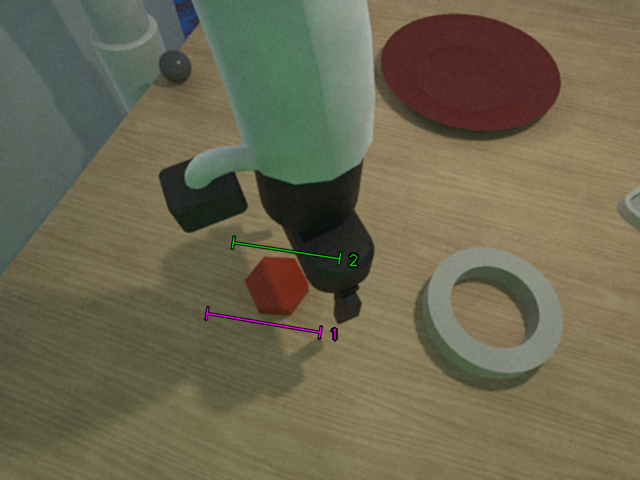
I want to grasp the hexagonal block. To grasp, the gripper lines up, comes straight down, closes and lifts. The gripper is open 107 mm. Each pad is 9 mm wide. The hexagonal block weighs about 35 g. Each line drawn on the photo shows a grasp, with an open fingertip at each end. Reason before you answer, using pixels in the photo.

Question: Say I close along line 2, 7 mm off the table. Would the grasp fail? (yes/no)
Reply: Open fingertips: [233, 242] and [339, 258]
Way in: clear.
Between the pads: nothing. They close 8 mm to the side of it.
Answer: yes
